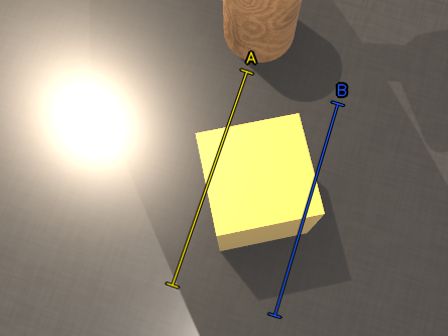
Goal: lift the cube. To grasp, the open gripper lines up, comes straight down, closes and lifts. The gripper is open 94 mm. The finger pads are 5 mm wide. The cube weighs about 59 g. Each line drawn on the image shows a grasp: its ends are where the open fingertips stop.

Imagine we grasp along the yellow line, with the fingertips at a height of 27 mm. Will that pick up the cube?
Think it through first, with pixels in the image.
Open fingertips: (172, 285) and (246, 71)
Way in: clear.
The fingers overlap it by 13 mm from their tips.
They meet a corner or a slope.
That's too steep for friction to hold.
Answer: No.
